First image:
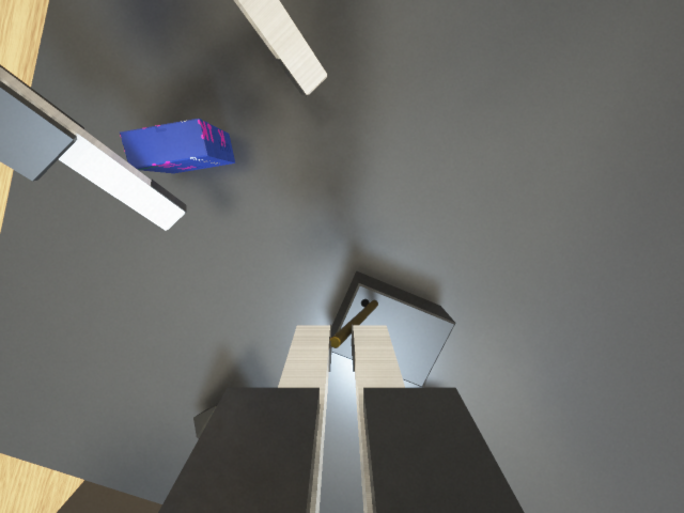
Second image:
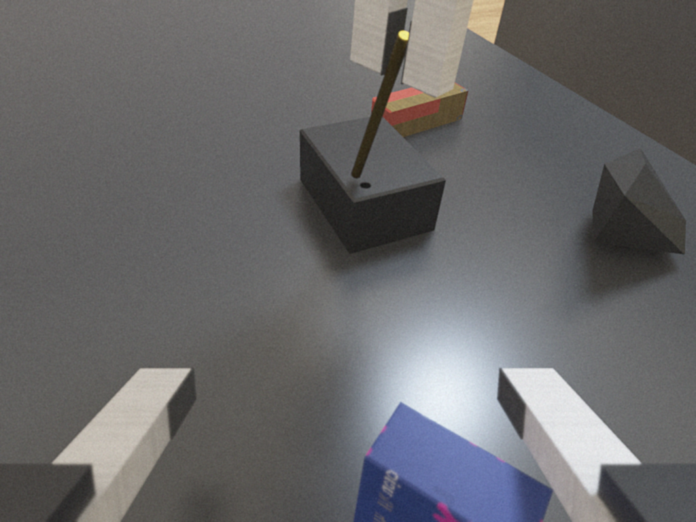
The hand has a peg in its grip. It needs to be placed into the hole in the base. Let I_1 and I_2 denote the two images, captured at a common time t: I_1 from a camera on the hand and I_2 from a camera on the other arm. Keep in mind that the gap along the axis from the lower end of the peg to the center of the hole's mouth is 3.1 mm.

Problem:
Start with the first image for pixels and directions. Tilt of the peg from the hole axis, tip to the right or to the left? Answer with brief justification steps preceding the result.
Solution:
Tip at [374, 303]
50 mm back along its center line: [349, 327]
If it were straight, that would be at [387, 343]
The difference has a component of 32.1 px to the left
At about 2.39 px/mm, that's 32.1 / 2.39 = 13.4 mm
Its tail end leans asin(13.4 / 50) = 16° that way, so its tip points to the right
Final answer: right
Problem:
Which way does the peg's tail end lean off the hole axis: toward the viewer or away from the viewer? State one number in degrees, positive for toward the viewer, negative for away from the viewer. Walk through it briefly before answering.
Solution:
Tip at [374, 303]
50 mm back along its center line: [349, 327]
If it were straight, that would be at [387, 343]
The difference has a component of 22.0 px toward the viewer
At about 2.23 px/mm, that's 22.0 / 2.23 = 9.9 mm
Its tail end leans asin(9.9 / 50) = 11° that way, so its tip points away from the viewer
Final answer: 11
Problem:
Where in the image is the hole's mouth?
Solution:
[365, 303]
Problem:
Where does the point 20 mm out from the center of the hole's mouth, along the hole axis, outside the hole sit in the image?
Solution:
[368, 316]
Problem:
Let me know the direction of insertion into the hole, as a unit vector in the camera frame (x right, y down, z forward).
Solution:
[-0.01, -0.20, 0.98]
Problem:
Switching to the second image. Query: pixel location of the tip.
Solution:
[355, 174]
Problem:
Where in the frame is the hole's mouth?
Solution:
[365, 185]
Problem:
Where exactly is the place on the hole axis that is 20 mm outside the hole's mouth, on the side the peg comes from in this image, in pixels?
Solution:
[369, 143]
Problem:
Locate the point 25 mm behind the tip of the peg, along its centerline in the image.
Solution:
[369, 134]
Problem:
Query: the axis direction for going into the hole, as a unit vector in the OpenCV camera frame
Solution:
[-0.05, 0.72, 0.70]
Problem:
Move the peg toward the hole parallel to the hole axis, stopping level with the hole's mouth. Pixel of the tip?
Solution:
[355, 180]
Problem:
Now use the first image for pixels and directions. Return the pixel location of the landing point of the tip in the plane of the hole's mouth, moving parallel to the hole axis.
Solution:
[374, 301]
